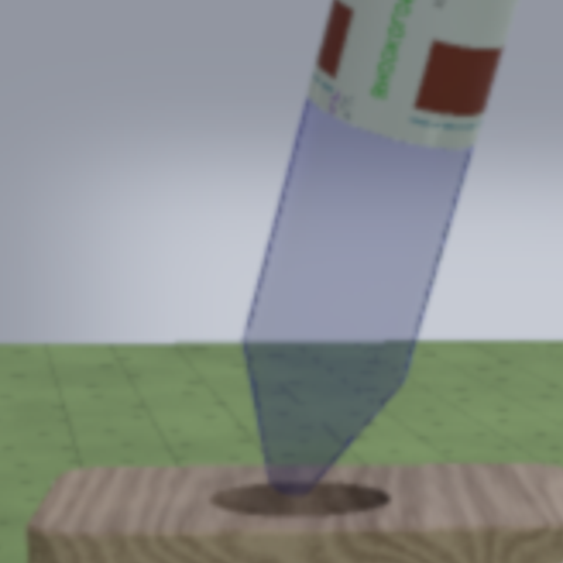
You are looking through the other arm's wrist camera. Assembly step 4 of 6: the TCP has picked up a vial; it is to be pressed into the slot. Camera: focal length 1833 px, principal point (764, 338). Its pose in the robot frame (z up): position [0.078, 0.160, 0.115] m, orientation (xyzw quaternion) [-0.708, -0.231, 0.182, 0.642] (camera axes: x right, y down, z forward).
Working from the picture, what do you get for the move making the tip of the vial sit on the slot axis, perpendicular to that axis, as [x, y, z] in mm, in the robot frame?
[2.0, 0.7, 0.0]

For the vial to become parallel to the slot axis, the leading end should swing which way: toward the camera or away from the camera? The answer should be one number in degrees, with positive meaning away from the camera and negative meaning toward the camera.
-15.2

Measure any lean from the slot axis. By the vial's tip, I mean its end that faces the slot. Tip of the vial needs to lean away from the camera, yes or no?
No

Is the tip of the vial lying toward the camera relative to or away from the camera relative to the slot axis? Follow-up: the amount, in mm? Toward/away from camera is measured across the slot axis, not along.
Hard to tell from this view: somewhere between 5 mm toward and 7 mm away. A closer look or another angle would help.

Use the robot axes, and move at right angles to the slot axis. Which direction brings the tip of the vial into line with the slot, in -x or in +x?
+x

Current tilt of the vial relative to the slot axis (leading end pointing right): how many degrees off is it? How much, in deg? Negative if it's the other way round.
-13.3

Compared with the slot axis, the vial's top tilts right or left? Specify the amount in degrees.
Right, 13.3°

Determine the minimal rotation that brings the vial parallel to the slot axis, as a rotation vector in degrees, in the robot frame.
[0, -20, 0]

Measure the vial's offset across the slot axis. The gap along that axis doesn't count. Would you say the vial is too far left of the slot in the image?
Yes

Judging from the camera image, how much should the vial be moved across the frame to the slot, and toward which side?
2 mm toward the right
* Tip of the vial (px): (288, 486)
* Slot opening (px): (301, 498)
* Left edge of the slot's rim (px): (209, 499)
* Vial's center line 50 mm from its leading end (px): (375, 179)
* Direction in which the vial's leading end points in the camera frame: [-0.32, 0.90, 0.29]
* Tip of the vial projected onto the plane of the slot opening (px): (288, 497)
